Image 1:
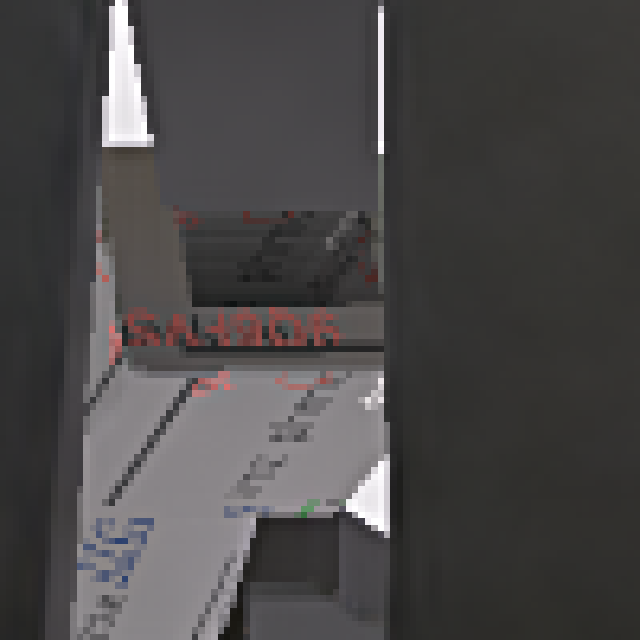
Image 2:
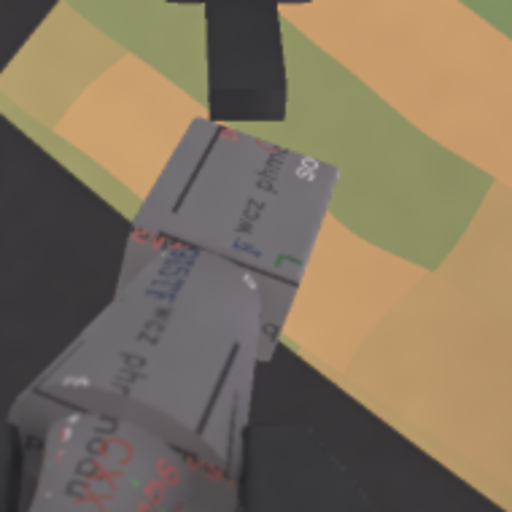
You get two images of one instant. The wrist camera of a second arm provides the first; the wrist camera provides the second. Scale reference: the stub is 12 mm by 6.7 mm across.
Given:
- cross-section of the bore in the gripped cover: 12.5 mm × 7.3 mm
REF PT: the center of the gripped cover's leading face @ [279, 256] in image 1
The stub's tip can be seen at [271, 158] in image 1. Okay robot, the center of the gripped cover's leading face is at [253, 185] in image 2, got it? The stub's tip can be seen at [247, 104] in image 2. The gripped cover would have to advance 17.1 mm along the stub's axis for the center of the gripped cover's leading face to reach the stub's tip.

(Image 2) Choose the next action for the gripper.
Swing the gripped cover's rear end 17.7° right and 11.9° away from the camera, pivoting on its leading end. Twist it 10.2° counterclockwise, as seen from its rear end. Then guide it straight on.
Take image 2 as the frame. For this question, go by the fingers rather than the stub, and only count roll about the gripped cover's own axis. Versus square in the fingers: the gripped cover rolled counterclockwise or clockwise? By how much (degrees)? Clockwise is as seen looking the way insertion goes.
11.8° clockwise
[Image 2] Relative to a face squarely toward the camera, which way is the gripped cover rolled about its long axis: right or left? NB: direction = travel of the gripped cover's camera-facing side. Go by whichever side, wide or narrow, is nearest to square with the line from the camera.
Left
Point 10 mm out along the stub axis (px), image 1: [276, 220]
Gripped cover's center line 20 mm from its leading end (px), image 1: [190, 388]
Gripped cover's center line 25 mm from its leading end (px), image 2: [201, 296]
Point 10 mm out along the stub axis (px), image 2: [251, 150]
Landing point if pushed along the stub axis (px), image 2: [247, 105]
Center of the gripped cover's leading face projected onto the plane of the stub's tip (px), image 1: [271, 155]
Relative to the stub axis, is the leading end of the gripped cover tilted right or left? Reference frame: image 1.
Right
